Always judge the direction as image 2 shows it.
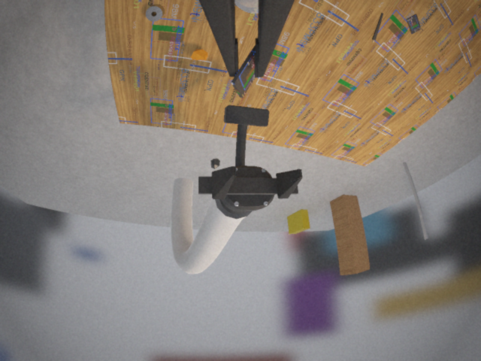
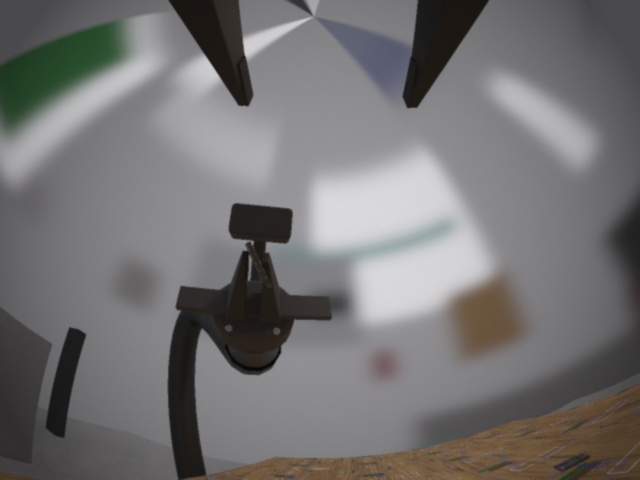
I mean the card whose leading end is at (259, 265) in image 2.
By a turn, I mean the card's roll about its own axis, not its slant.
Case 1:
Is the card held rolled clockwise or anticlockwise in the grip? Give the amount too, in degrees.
29° anticlockwise
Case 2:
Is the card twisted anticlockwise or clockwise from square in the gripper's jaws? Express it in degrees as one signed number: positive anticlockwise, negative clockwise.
29
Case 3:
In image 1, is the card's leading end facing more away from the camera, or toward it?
Away
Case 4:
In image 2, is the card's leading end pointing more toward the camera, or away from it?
Toward
